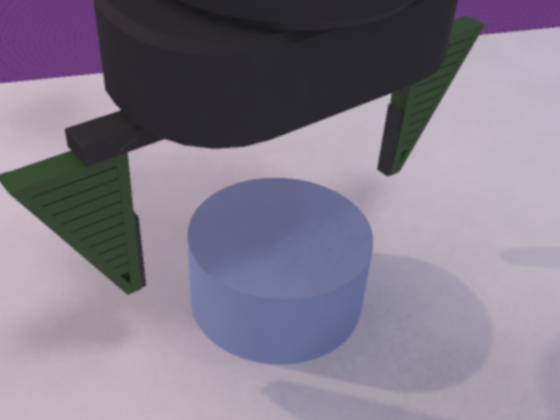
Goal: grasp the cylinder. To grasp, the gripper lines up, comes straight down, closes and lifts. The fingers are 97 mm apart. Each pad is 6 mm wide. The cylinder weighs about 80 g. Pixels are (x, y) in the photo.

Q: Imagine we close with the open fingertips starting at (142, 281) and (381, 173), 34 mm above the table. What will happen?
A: The fingers miss it, and close on air.
